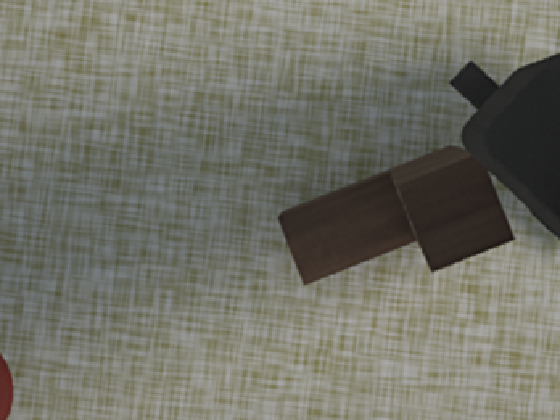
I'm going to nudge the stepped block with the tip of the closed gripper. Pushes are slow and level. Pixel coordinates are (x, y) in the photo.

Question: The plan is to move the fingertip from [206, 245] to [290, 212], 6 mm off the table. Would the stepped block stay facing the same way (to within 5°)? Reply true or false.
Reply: true
